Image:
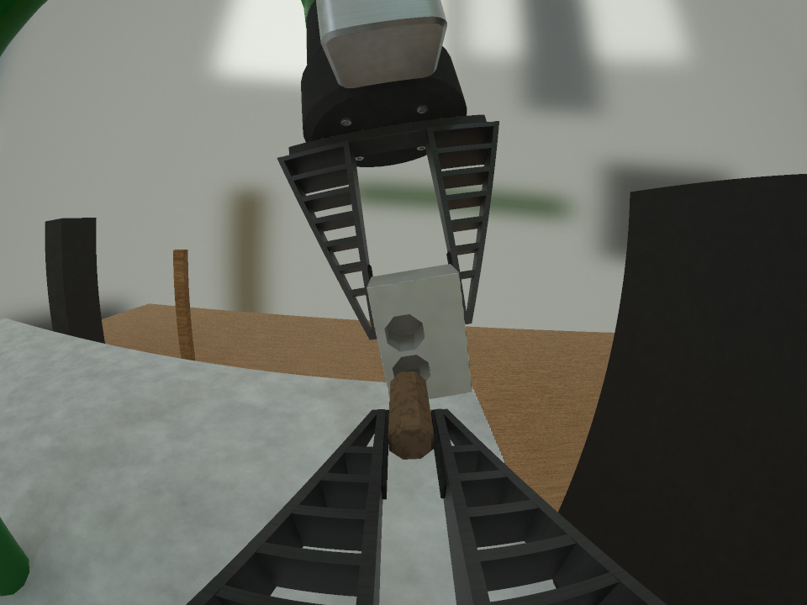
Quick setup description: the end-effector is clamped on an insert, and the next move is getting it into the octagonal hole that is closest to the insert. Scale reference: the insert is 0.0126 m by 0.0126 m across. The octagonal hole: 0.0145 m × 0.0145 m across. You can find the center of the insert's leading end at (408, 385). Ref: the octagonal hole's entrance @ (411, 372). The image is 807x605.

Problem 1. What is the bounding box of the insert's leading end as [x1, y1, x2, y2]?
[393, 372, 423, 398]
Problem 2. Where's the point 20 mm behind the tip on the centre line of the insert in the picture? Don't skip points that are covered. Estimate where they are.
(409, 417)
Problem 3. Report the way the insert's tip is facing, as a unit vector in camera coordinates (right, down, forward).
[-0.01, -0.26, 0.96]
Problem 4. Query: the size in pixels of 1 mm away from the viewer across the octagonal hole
2.2
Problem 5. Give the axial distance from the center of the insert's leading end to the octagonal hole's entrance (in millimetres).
12 mm
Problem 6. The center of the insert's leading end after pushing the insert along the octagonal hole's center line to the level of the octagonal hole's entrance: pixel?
(407, 370)
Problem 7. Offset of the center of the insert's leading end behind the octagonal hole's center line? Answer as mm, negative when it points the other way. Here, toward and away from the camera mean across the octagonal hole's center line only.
-1
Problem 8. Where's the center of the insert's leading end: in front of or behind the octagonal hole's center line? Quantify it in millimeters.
in front, 1 mm
